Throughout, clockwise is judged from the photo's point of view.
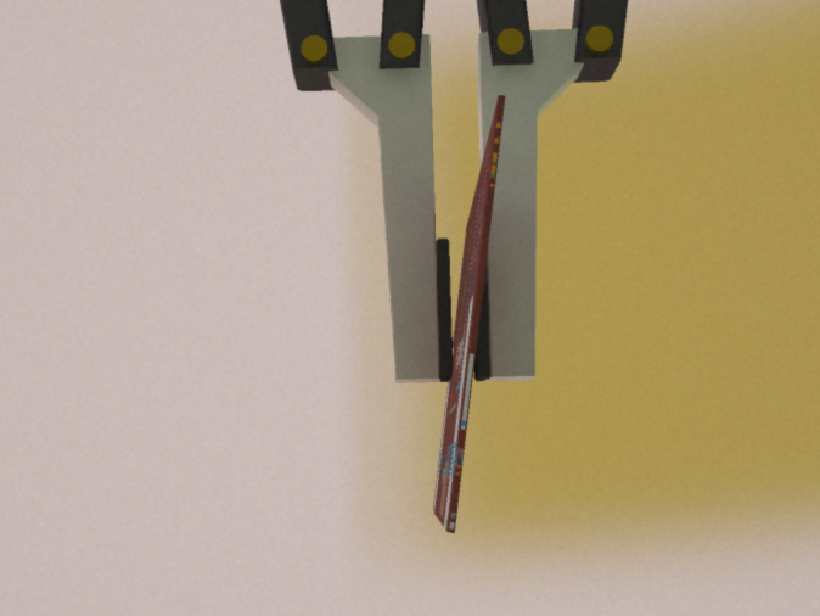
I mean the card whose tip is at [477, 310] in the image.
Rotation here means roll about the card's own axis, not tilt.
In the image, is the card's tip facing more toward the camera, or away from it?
Toward
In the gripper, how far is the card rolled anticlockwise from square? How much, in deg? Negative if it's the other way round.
-8.4
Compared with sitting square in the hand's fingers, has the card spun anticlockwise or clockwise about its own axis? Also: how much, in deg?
8.4 degrees clockwise
